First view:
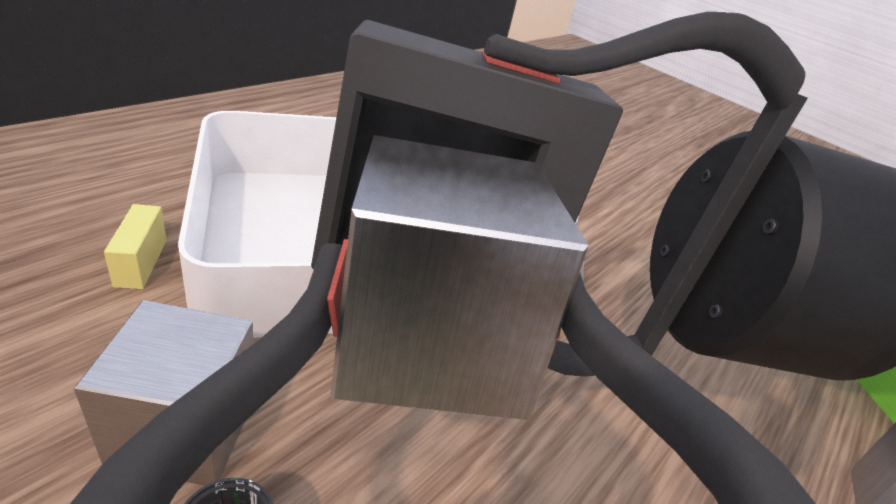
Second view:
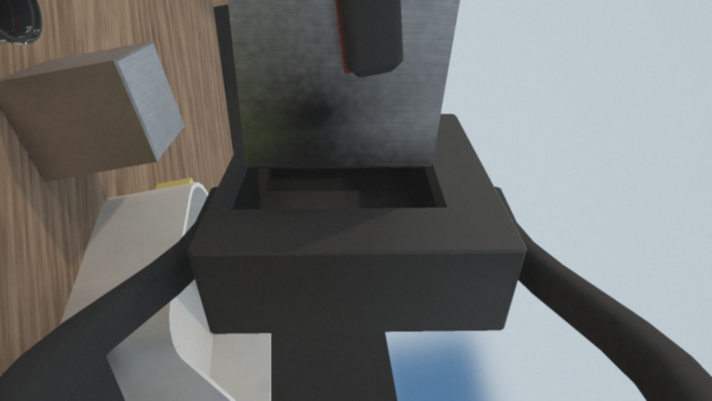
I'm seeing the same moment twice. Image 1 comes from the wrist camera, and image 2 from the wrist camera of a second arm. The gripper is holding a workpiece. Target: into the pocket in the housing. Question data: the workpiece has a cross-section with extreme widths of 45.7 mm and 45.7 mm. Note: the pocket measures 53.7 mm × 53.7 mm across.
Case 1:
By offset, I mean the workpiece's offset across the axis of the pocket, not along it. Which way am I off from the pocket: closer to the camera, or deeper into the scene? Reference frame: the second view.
Closer to the camera.

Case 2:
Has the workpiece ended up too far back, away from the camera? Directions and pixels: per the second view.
No

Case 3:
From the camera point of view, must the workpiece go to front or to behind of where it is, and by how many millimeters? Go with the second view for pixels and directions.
To behind, 3 mm

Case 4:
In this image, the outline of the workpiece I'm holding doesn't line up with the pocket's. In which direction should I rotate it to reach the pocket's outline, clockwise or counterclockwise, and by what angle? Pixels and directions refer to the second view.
Clockwise, 5°.

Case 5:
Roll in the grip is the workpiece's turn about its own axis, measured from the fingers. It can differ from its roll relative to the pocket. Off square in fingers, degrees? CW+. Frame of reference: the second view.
+10°

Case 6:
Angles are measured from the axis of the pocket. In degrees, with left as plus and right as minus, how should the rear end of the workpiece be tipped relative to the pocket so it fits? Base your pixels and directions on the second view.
+3°
